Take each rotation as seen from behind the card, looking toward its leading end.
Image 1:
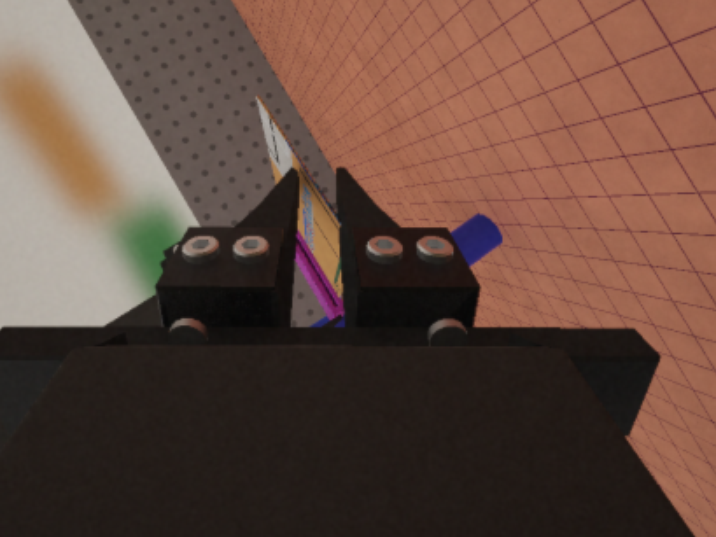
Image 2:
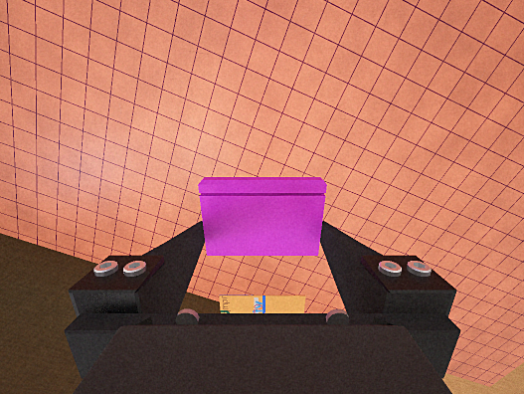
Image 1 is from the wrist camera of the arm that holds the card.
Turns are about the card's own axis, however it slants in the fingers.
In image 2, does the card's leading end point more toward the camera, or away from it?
toward

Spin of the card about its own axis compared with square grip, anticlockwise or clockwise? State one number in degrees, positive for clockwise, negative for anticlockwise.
-31
